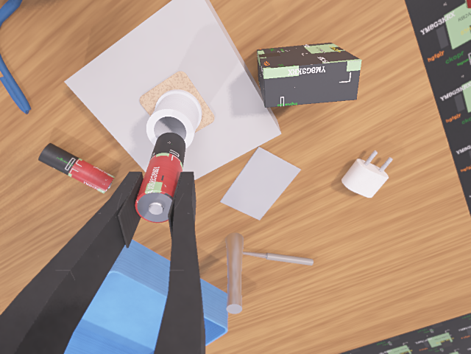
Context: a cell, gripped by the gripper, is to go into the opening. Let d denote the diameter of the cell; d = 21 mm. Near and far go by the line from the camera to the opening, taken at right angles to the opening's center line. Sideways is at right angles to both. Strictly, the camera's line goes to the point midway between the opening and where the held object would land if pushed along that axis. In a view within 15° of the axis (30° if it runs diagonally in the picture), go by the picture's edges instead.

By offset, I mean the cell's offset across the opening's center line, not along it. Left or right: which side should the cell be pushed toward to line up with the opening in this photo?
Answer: left

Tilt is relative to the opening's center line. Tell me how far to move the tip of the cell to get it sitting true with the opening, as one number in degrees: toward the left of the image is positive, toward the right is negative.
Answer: -4°

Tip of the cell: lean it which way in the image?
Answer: Right

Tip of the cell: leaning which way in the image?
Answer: Left

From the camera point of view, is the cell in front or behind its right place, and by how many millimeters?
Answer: Behind, 3.6 mm
